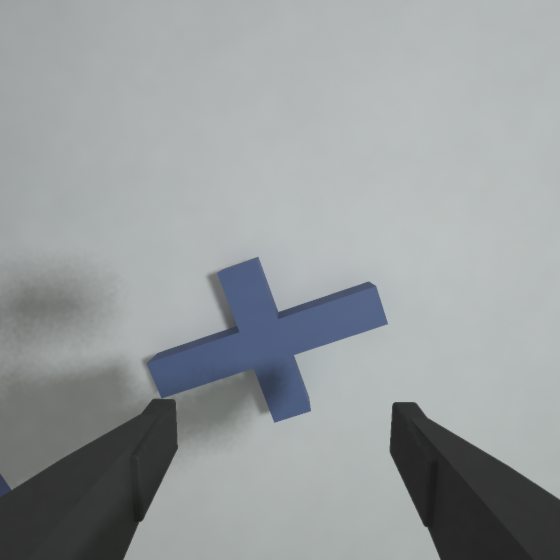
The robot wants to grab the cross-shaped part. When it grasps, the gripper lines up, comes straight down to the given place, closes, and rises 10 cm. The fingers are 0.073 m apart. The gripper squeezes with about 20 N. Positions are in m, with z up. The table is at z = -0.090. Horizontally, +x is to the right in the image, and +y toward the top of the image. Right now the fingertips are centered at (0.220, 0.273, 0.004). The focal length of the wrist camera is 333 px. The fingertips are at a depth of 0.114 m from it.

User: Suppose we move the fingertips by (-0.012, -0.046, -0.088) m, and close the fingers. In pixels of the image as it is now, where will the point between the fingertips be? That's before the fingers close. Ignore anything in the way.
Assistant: (265, 410)

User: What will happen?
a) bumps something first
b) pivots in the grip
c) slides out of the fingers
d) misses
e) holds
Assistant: e

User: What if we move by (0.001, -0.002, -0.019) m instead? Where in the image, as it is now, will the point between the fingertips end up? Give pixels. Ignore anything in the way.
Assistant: (284, 401)

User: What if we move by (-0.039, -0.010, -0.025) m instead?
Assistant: (191, 411)
